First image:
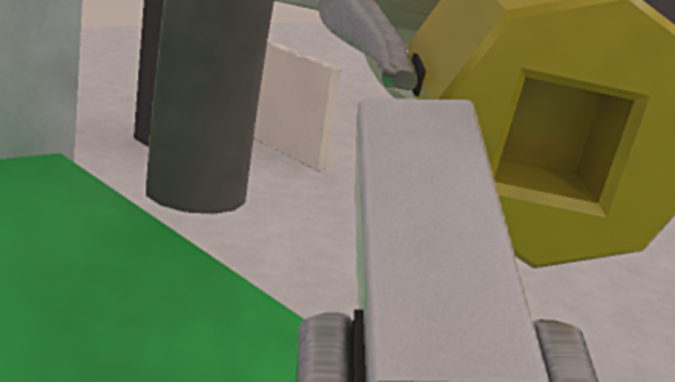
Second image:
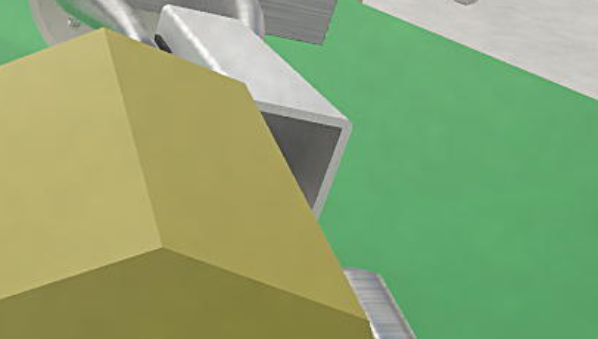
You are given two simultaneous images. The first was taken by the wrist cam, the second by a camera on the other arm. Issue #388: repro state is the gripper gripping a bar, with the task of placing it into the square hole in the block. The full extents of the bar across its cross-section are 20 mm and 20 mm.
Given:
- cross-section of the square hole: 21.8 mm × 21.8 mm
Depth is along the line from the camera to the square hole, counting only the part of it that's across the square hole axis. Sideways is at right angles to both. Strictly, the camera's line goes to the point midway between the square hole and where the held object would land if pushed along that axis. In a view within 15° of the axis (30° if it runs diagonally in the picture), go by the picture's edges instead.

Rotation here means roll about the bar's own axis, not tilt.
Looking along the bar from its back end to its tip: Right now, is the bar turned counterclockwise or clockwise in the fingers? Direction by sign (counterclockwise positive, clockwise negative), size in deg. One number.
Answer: 1
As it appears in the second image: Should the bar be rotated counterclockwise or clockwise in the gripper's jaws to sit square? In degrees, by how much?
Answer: 1 deg counterclockwise
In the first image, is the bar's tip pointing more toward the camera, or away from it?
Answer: Away
